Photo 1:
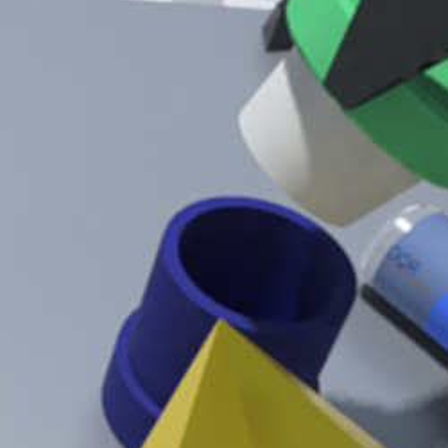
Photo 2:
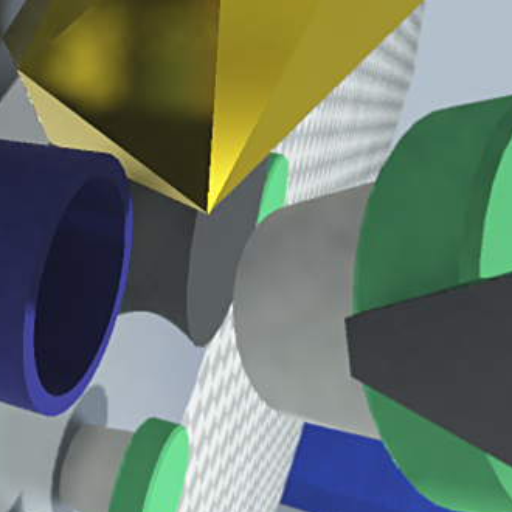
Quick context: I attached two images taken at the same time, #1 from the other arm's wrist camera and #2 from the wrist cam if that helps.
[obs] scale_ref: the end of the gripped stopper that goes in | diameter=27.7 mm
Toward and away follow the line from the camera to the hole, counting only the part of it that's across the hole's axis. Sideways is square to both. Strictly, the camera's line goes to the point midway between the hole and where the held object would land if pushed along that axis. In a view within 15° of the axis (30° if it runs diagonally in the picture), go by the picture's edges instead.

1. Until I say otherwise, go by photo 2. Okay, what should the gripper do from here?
Tilt the gripped stopper's tail end 11 deg down in the image and 27 deg away from the camera, pivoting on its leading end. Shift the gripped stopper 2.5 mm down in the image and 3.3 mm toward the camera. Then slide it straight in.
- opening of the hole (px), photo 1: (259, 262)
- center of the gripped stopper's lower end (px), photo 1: (297, 165)
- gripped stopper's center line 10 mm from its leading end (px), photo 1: (345, 123)
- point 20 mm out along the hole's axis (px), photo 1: (295, 173)
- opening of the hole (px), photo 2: (83, 287)
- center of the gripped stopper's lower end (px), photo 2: (300, 311)
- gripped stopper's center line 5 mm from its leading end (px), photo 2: (343, 310)
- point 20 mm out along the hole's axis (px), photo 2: (249, 322)
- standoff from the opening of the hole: 24.5 mm
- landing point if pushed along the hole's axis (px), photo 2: (96, 270)
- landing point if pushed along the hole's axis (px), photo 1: (253, 276)

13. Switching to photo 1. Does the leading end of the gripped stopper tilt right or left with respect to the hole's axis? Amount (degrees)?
25 deg left
